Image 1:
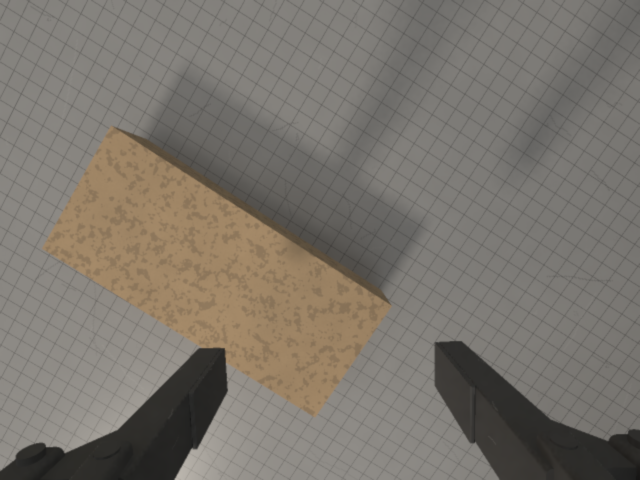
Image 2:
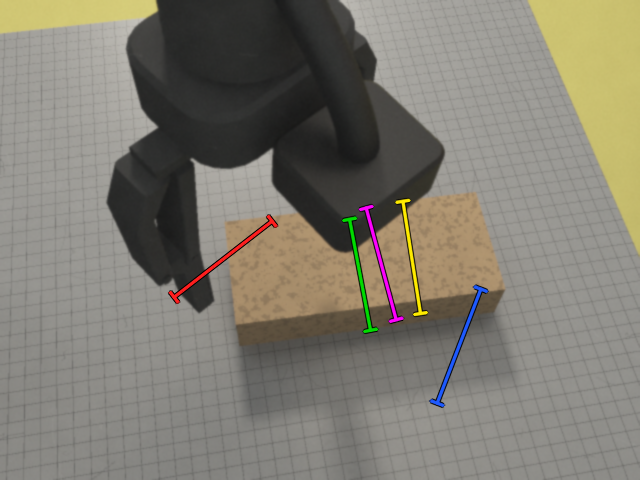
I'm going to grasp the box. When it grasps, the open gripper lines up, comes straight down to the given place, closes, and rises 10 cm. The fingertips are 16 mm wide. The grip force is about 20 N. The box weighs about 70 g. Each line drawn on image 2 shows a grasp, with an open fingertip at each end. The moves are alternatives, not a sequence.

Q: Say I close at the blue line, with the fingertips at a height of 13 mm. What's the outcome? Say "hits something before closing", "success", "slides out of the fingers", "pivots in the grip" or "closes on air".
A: hits something before closing

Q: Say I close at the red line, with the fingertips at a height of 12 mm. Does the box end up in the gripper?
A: No.
